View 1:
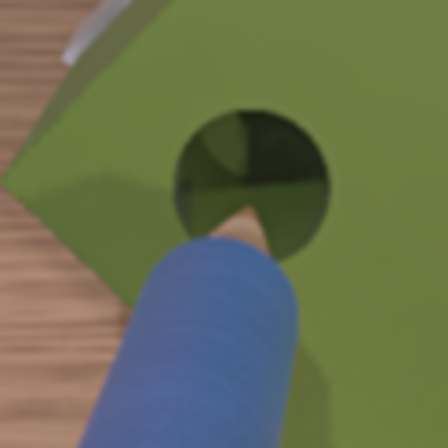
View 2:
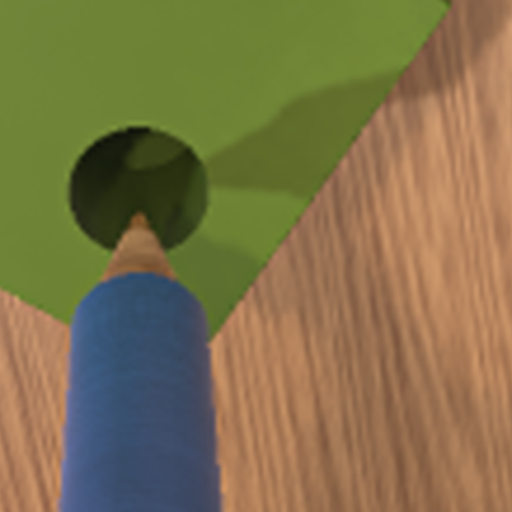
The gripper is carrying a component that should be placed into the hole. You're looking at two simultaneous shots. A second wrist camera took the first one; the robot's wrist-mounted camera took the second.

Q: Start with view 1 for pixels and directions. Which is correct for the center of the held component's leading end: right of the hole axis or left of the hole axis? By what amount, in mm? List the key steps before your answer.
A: Leading end at (248, 214), hole at (251, 188)
Gap along the axis ≈ 10.4 mm
Pushed straight in, it lands at (252, 188)
Its miss has a component of 1.5 px right
Scale that way ≈ 7.24 px/mm
Offset = 1.5 / 7.24 = 0.2 mm
=> right, 0.2 mm
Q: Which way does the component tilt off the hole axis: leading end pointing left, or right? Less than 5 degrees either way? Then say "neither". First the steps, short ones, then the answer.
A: Leading end at (248, 214)
50 mm back along its center line: (199, 382)
If it were straight, that would be at (216, 385)
The difference has a component of 17.4 px left
At about 9.74 px/mm, that's 17.4 / 9.74 = 1.8 mm
Its tail end leans asin(1.8 / 50) = 2° that way, so its leading end points right
=> neither
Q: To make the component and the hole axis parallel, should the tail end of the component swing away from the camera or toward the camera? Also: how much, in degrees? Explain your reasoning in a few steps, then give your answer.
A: Leading end at (248, 214)
50 mm back along its center line: (199, 382)
If it were straight, that would be at (216, 385)
The difference has a component of 0.3 px away from the camera
At about 9.74 px/mm, that's 0.3 / 9.74 = 0.0 mm
Its tail end leans asin(0.0 / 50) = 0° that way
=> 0 degrees
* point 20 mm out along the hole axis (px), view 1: (241, 241)
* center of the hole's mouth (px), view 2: (138, 193)
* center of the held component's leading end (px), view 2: (138, 219)
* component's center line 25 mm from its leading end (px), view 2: (139, 300)
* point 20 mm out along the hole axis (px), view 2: (139, 248)
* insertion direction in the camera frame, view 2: [-0.01, -0.42, 0.91]
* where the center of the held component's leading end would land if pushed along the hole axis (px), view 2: (138, 191)
